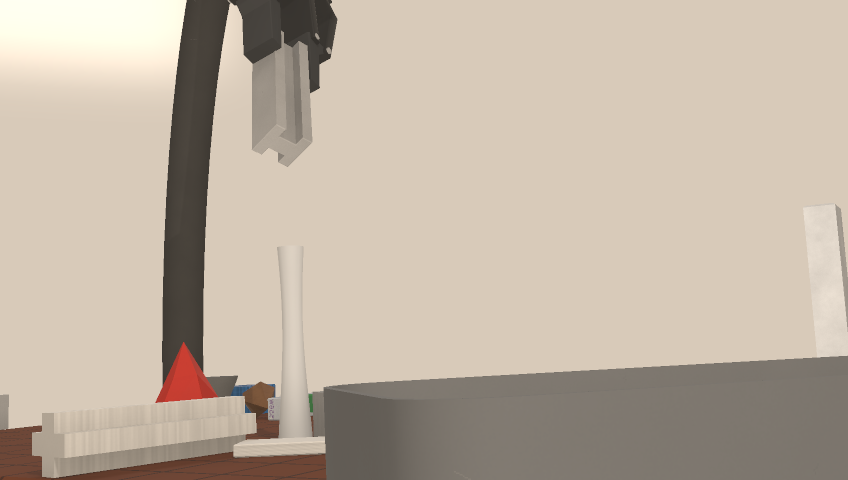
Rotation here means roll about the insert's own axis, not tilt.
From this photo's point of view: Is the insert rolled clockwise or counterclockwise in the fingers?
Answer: Counterclockwise

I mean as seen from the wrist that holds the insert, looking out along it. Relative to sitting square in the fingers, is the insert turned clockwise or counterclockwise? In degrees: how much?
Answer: Clockwise, 18.5°

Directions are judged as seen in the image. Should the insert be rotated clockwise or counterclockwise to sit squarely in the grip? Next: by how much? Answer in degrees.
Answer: Clockwise, 18.5°
